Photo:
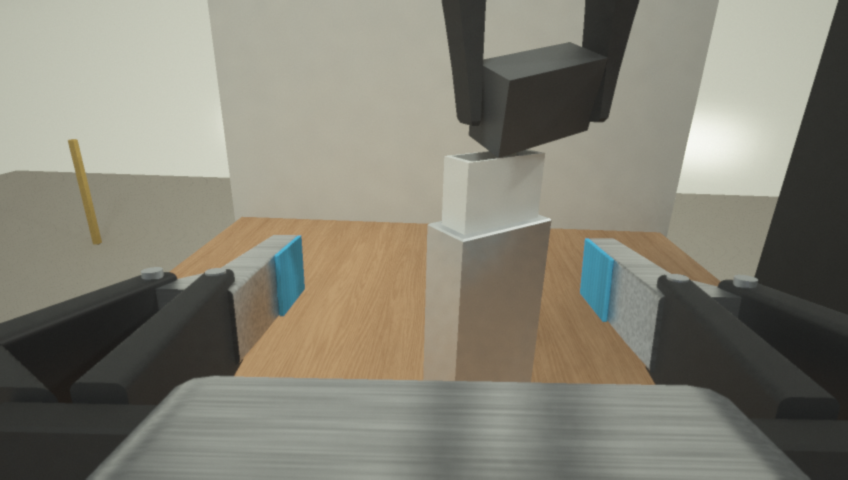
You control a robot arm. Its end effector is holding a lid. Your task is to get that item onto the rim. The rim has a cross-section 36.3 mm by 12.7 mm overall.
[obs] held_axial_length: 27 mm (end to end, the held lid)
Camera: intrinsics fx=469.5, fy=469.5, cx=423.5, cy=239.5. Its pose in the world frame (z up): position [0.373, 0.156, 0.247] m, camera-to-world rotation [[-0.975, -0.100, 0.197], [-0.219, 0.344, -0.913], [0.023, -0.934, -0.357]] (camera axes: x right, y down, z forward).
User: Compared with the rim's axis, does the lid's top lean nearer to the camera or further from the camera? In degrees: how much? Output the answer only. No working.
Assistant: 19.6° nearer
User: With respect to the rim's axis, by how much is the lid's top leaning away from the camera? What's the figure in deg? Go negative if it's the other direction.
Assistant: -19.6
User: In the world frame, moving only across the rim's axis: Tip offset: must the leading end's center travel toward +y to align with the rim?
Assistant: Yes
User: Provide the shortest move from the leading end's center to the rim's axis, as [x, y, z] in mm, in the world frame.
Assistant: [10.4, 11.6, 0.0]
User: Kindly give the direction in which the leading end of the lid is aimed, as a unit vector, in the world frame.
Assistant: [0.07, -0.33, -0.94]
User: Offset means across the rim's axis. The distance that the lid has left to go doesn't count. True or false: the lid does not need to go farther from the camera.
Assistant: True
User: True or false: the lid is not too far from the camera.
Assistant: False
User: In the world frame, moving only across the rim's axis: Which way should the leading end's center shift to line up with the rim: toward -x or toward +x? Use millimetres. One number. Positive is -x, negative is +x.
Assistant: -10.4
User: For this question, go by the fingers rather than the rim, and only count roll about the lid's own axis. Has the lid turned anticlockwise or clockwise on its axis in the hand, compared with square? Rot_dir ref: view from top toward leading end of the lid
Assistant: Anticlockwise
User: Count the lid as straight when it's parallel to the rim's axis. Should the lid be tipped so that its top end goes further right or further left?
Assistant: left
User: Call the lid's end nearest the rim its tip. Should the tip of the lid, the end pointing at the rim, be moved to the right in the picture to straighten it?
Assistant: Yes
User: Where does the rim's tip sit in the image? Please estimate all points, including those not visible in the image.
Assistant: [496, 154]
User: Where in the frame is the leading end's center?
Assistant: [528, 133]
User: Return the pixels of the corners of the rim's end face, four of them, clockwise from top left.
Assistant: [444, 156], [519, 147], [545, 152], [468, 162]
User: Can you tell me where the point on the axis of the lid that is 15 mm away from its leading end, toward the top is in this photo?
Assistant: [536, 94]
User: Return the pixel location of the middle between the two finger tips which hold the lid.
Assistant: [531, 122]
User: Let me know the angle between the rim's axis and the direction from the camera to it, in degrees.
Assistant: 79.7
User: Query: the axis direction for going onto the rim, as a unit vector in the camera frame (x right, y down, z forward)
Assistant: [-0.02, 0.93, 0.36]
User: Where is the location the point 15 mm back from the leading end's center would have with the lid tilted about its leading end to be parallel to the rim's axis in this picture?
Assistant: [533, 90]
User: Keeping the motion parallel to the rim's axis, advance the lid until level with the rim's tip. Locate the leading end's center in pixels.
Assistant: [527, 150]
